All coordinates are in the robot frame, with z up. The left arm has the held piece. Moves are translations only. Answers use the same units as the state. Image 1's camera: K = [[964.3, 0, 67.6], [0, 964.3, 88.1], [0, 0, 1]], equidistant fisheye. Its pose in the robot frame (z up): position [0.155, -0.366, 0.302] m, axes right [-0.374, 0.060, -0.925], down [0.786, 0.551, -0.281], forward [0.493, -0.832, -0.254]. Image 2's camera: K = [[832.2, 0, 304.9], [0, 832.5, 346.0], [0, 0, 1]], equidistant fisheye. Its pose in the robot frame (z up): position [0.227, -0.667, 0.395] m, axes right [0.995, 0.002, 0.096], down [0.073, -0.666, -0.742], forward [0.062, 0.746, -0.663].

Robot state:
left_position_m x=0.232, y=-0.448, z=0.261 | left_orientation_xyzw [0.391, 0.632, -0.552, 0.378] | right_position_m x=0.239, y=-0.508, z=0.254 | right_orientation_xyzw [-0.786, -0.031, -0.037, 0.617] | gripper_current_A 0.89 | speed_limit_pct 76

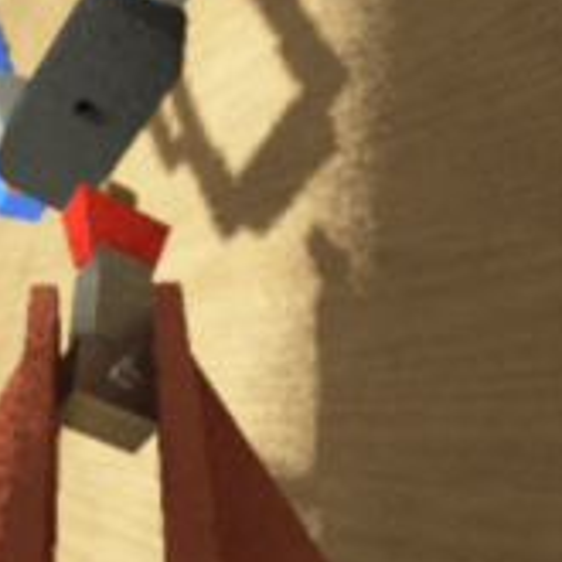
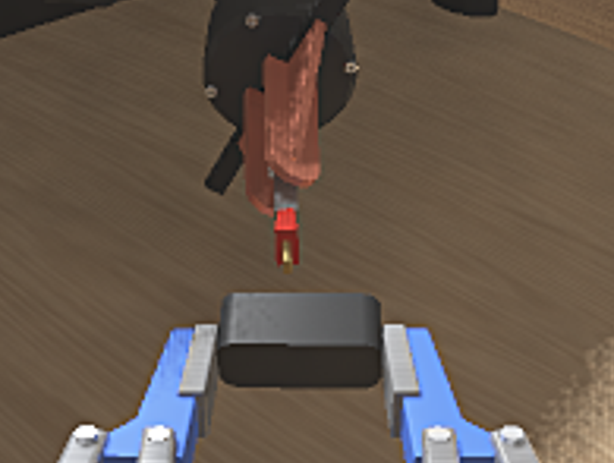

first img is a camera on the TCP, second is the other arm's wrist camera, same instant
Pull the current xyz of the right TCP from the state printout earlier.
x=0.239, y=-0.508, z=0.254
